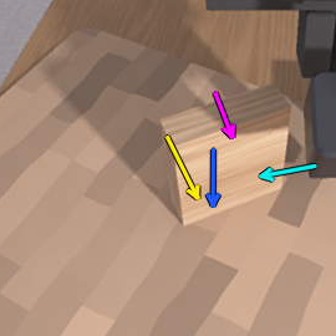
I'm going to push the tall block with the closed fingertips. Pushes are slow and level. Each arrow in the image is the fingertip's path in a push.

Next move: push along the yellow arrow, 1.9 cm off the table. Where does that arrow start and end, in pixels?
From (167, 137) to (197, 197)

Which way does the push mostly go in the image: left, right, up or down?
down

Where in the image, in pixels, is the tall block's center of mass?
(226, 157)

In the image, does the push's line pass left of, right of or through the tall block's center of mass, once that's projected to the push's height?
Left of it

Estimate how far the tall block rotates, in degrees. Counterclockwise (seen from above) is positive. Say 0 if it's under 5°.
39
